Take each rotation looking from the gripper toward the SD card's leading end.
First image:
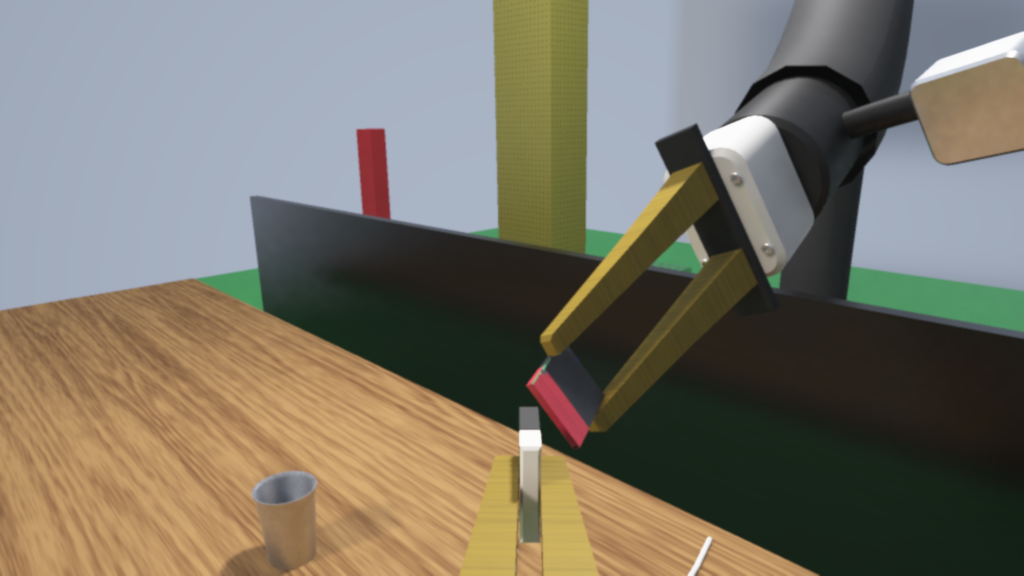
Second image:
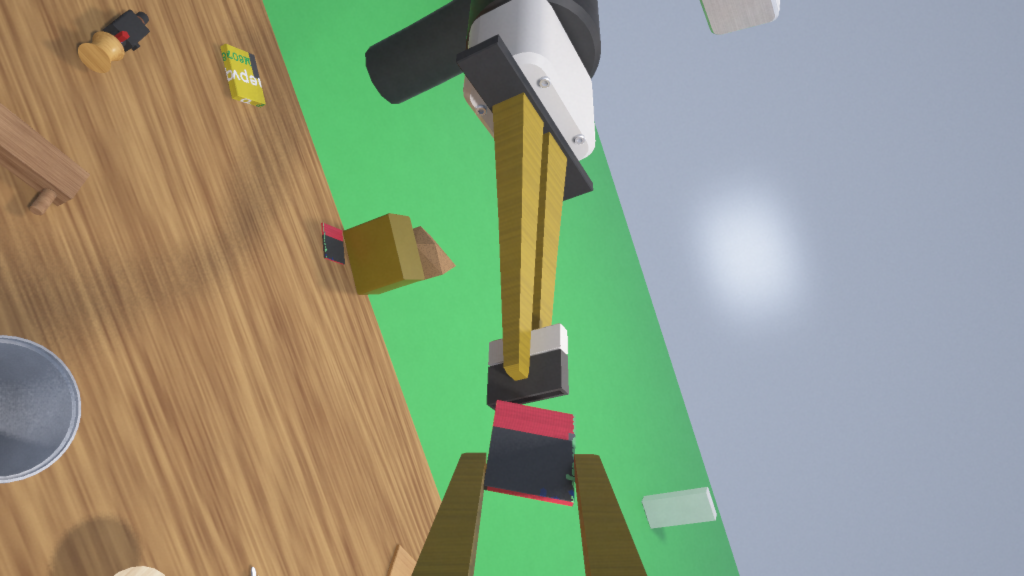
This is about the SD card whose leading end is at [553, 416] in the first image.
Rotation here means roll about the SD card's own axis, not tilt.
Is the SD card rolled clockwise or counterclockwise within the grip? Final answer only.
Clockwise
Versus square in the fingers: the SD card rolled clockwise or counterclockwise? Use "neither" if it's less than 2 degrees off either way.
Clockwise
